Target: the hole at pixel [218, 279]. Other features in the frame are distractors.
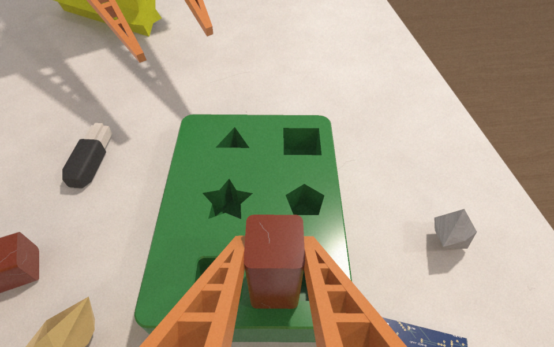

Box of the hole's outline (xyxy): [191, 257, 243, 303]
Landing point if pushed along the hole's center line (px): (274, 285)
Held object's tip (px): (274, 284)
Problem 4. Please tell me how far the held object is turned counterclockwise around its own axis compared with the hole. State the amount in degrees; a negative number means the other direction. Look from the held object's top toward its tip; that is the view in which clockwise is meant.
0
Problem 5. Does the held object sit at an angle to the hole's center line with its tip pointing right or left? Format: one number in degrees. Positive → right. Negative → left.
0
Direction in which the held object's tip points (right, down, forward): [0.00, 0.62, 0.79]
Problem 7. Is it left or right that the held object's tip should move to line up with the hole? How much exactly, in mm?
23 mm left
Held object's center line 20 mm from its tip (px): (274, 265)
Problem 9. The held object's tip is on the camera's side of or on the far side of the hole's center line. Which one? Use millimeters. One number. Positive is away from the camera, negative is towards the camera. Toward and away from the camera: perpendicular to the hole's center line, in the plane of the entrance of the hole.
-8
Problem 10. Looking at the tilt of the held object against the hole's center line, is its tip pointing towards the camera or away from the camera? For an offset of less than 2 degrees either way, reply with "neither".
neither
